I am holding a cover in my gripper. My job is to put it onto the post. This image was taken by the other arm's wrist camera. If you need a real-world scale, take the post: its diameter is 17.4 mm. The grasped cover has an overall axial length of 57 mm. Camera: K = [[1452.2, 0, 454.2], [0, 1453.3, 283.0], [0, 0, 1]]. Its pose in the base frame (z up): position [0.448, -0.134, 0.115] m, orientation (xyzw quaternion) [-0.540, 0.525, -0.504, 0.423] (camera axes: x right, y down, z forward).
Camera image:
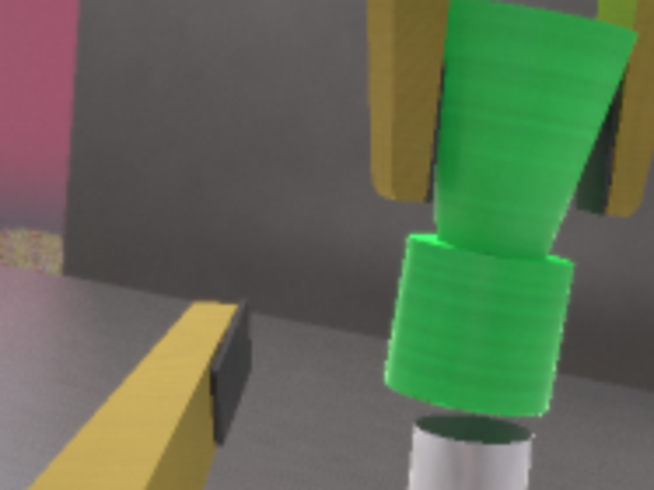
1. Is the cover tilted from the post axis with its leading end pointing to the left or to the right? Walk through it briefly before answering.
Leading end at (465, 395)
50 mm back along its center line: (524, 62)
If it were straight, that would be at (500, 58)
The difference has a component of 24.4 px to the right
At about 6.88 px/mm, that's 24.4 / 6.88 = 3.5 mm
Its tail end leans asin(3.5 / 50) = 4° that way, so its leading end points to the left
Answer: Left
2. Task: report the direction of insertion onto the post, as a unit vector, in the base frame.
[0.00, 0.00, -1.00]
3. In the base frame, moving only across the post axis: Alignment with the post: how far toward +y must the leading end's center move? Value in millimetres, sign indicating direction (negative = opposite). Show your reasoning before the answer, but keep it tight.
Move to the right ≈ 1.7 mm, along [-0.09, -1.00, 0.00]
Move away from the viewer ≈ -4.8 mm, along [1.00, -0.09, 0.00]
y: 1.7 × -1.0 + -4.8 × -0.09 = -1.3 mm
Answer: -1.3
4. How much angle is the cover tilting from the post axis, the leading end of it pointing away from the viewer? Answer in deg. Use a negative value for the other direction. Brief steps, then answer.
If it were straight, the cover would be seen about 78° from end-on
It's seen about 80° from end-on
Its tail end leans 80 - 78 = 2° away from the viewer, so its leading end points toward the viewer
Answer: -2
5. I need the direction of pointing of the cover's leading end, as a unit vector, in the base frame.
[-0.03, 0.07, -1.00]
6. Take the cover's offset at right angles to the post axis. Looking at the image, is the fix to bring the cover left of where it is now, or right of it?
The fix is to bring it right.
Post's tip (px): (473, 428)
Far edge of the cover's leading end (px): (467, 381)
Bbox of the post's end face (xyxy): [414, 414, 532, 444]
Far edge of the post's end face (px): (474, 415)
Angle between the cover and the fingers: 5°
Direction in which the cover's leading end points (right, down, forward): [-0.17, 0.98, 0.10]
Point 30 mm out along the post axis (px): (494, 225)
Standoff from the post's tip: 3.8 mm
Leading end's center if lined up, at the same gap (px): (476, 403)
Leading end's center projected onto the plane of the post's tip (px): (463, 420)
